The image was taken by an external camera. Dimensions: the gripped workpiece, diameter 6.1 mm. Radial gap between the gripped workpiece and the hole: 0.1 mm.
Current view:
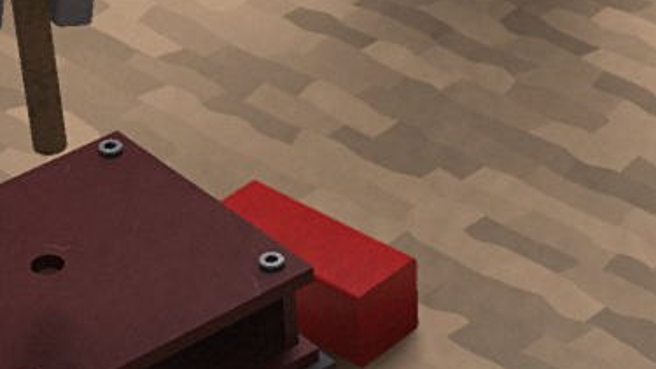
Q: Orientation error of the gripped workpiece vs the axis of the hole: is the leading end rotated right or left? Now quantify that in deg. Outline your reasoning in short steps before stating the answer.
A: Leading end at [50, 146]
20 mm back along its center line: [36, 50]
If it were straight, that would be at [36, 50]
The difference has a component of 0.0 px right
At about 5.83 px/mm, that's 0.0 / 5.83 = 0.0 mm
Its rear end leans asin(0.0 / 20) = 0° that way
=> 0°
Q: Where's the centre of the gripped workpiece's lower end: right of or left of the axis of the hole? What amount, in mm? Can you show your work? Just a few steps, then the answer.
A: Leading end at [50, 146], hole at [47, 264]
Gap along the axis ≈ 26.3 mm
Pushed straight in, it lands at [67, 263]
Its miss has a component of 19.5 px right
Scale that way ≈ 5.46 px/mm
Offset = 19.5 / 5.46 = 3.6 mm
=> 3.6 mm right
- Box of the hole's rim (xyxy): [30, 254, 64, 274]
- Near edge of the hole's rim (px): [48, 274]
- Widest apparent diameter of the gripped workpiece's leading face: 34 px
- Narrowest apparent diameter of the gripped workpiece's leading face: 19 px
